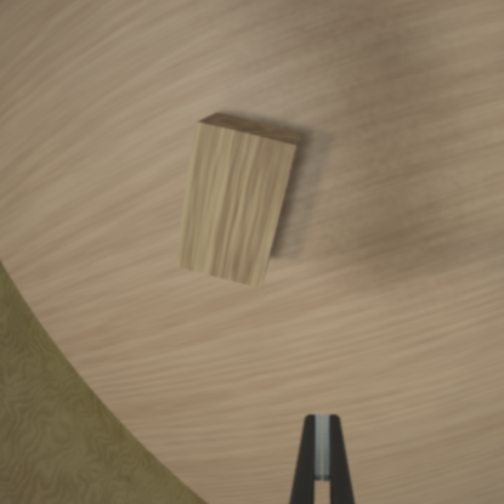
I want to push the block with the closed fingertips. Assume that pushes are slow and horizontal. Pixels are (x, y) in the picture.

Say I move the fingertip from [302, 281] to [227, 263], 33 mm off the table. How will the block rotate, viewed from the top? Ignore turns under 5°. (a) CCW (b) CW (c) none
b
